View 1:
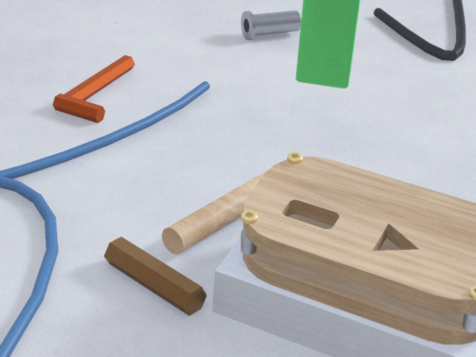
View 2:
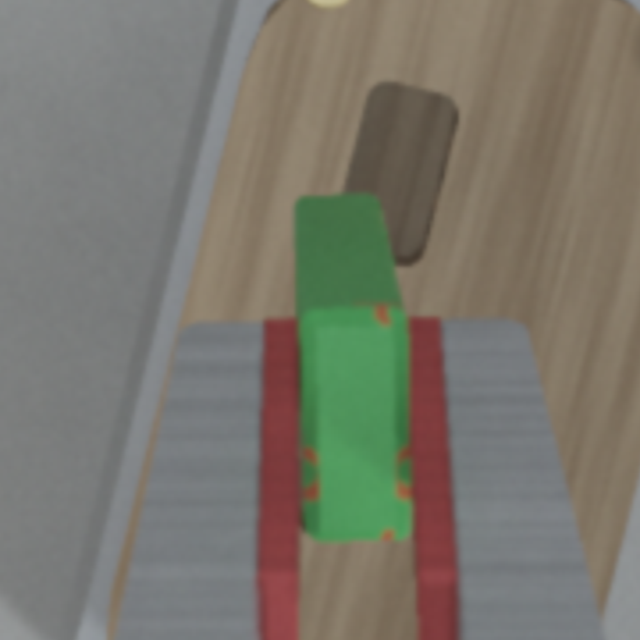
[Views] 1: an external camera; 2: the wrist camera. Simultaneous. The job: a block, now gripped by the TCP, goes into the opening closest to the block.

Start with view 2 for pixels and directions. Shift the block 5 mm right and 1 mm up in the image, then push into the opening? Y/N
No. Turn the block 15° clockwise, as seen from its rear end. Then make that move, and slide it straight in.
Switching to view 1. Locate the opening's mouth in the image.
(310, 214)
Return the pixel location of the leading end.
(322, 81)
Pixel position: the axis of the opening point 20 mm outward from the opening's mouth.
(314, 161)
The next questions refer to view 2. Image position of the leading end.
(338, 287)
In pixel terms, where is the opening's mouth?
(395, 173)
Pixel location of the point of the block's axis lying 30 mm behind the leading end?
(351, 389)
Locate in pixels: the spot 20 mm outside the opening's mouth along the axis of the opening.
(400, 207)
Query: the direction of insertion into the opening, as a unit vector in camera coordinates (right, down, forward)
[0.06, -0.01, 1.00]
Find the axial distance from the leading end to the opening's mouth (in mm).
51 mm
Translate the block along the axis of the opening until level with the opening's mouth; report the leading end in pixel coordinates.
(338, 186)
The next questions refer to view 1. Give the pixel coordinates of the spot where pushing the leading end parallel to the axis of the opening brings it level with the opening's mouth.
(311, 225)
